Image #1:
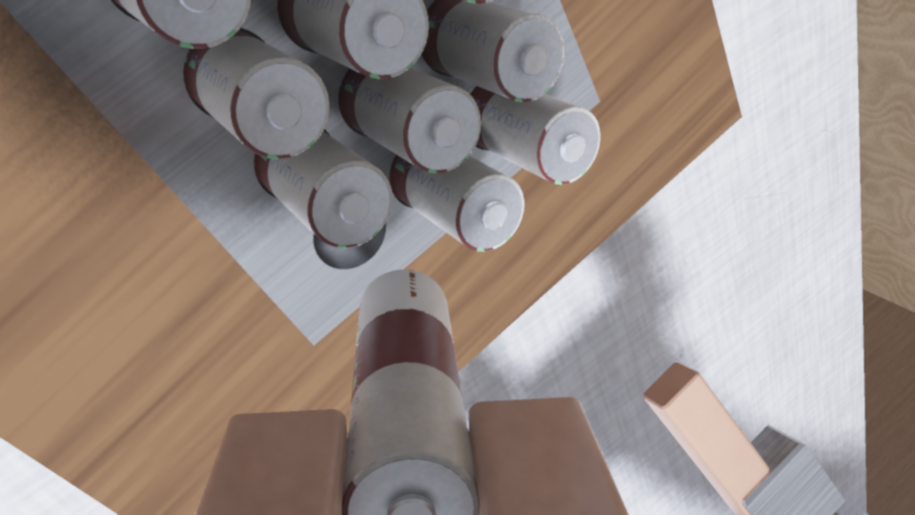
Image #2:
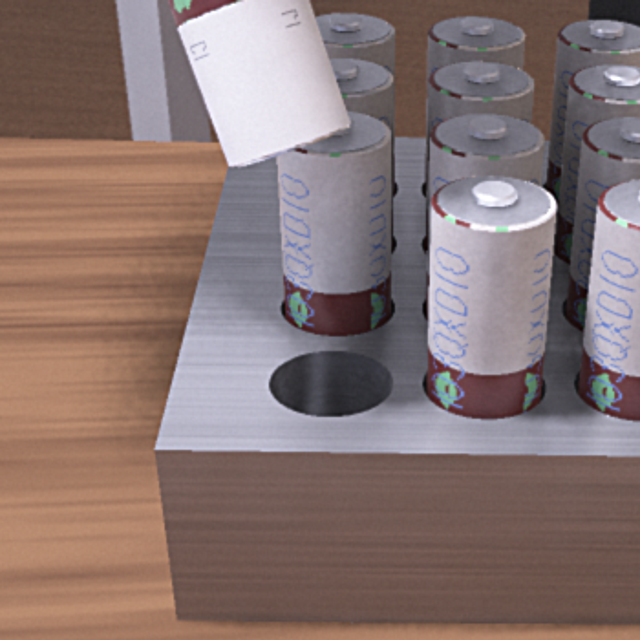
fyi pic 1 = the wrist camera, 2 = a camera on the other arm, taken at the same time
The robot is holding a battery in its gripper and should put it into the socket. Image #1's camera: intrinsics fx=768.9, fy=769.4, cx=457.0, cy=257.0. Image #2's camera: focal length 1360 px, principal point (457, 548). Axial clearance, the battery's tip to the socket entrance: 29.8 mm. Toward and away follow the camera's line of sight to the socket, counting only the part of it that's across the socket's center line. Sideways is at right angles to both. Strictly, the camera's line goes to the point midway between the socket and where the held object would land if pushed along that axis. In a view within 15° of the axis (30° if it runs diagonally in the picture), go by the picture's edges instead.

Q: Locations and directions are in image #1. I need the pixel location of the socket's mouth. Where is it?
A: (350, 233)
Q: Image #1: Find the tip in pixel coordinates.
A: (403, 309)
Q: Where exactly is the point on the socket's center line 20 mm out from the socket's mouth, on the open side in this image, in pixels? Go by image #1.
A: (396, 274)
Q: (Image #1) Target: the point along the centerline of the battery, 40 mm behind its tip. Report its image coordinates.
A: (409, 454)
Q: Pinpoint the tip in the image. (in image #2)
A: (291, 148)
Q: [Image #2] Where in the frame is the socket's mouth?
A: (331, 382)
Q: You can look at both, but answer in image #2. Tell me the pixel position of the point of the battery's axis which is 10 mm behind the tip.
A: (258, 57)
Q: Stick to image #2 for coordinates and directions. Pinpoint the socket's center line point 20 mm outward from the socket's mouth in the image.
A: (326, 234)
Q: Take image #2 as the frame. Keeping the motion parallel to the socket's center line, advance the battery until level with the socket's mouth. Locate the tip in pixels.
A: (301, 377)
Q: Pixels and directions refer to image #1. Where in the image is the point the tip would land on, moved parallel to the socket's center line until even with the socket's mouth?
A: (332, 241)
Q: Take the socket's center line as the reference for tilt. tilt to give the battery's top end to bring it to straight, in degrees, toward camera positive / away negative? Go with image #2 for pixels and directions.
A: +20°
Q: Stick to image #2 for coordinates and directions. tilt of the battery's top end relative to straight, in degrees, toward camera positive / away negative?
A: -20°
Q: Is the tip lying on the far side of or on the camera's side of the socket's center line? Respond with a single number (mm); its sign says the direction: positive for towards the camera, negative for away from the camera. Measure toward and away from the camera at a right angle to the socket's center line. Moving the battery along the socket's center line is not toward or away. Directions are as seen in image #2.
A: -1
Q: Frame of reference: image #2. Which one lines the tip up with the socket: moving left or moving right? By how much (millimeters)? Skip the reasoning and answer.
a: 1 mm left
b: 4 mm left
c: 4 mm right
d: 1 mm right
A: c
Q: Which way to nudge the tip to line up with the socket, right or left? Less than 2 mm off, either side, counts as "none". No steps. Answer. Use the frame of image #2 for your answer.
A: right
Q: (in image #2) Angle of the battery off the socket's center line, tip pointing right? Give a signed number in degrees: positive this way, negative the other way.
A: 18
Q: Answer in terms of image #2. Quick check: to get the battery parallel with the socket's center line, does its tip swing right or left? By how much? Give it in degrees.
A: left, 18 degrees
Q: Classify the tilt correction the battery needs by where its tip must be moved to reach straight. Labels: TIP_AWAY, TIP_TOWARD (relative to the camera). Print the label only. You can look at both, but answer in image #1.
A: TIP_TOWARD
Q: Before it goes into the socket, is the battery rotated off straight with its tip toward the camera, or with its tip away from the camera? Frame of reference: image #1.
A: It's rotated with its tip away from the camera.
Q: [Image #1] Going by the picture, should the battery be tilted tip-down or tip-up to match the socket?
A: tip-down
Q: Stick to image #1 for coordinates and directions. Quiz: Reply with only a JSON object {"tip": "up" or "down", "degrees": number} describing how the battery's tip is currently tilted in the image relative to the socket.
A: {"tip": "up", "degrees": 16}
